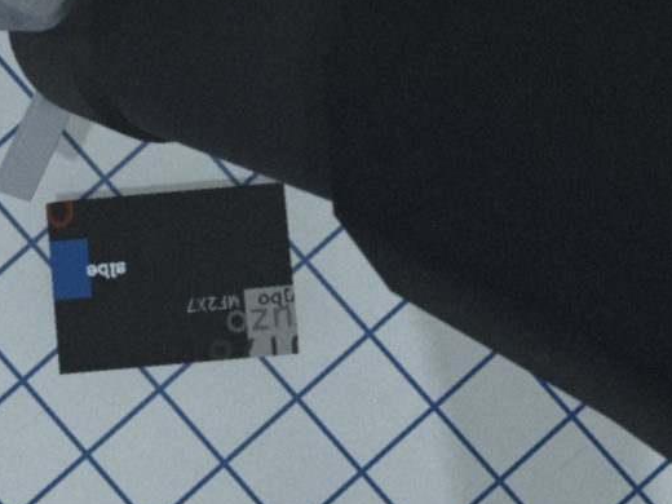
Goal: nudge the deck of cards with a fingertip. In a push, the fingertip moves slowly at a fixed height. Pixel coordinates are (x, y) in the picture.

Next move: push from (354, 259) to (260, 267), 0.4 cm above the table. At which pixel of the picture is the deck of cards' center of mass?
(172, 274)

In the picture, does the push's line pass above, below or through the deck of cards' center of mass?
Through it

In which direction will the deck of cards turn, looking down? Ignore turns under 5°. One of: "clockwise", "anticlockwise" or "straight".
straight
